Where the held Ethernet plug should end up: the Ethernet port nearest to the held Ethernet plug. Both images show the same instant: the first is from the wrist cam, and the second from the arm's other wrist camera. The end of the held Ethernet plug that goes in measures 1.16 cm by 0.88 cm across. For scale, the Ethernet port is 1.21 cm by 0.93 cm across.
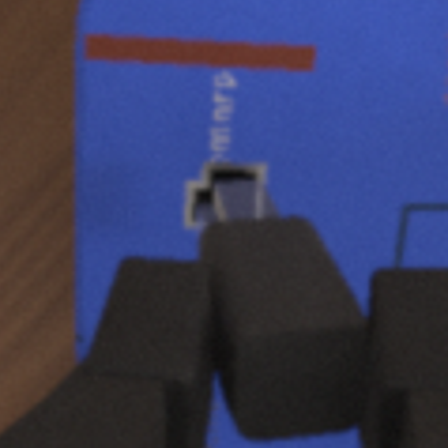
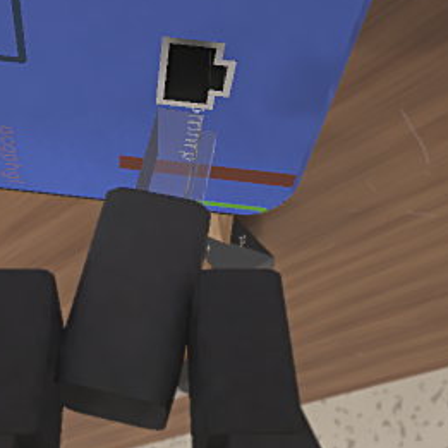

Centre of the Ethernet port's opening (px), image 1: (231, 206)
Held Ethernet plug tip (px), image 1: (237, 219)
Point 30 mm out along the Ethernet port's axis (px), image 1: (236, 317)
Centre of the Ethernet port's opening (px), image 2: (188, 74)
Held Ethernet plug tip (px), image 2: (179, 134)
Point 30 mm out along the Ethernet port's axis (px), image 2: (174, 236)
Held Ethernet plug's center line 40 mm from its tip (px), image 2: (114, 393)
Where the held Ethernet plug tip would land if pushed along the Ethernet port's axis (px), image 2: (184, 87)
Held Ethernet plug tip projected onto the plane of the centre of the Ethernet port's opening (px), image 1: (236, 189)

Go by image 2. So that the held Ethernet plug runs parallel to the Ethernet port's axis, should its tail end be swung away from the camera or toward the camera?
Toward

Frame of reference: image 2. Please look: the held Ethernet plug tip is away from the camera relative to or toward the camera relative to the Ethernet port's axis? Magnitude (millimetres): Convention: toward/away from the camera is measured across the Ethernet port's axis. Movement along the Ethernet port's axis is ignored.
Away, 3 mm

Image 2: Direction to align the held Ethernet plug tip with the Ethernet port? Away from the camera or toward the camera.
Toward

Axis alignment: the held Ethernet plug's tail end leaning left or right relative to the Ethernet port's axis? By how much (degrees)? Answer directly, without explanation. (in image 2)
Left, 7 degrees

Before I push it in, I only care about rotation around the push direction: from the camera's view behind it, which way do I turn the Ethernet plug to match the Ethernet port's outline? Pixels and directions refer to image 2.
Clockwise

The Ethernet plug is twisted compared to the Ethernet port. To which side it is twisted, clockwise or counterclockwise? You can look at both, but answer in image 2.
Counterclockwise
